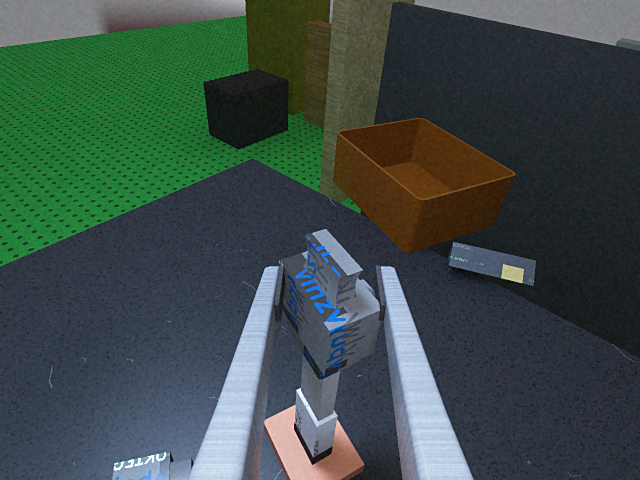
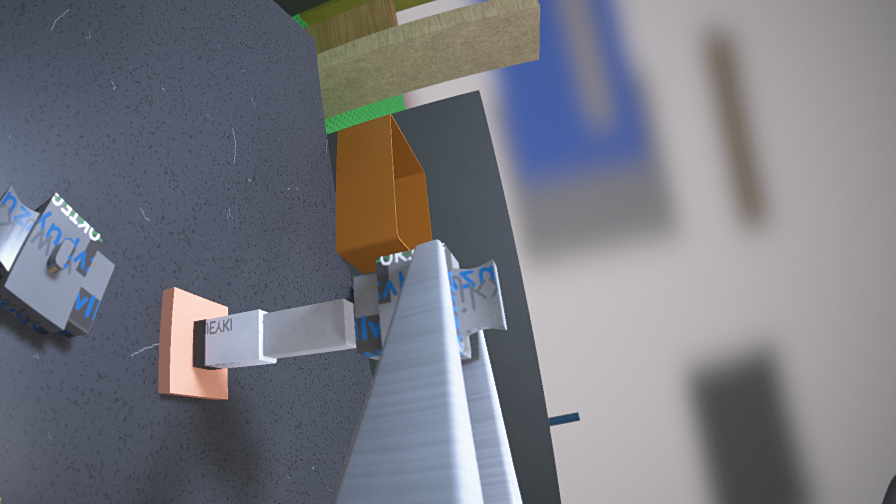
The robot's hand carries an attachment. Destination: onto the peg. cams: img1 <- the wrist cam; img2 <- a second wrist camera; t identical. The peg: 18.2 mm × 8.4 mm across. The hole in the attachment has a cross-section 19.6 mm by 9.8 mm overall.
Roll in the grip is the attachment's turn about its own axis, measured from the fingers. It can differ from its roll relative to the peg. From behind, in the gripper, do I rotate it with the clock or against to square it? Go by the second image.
with
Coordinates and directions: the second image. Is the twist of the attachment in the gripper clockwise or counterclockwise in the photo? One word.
counterclockwise
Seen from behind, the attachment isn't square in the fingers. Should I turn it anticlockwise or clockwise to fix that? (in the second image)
clockwise
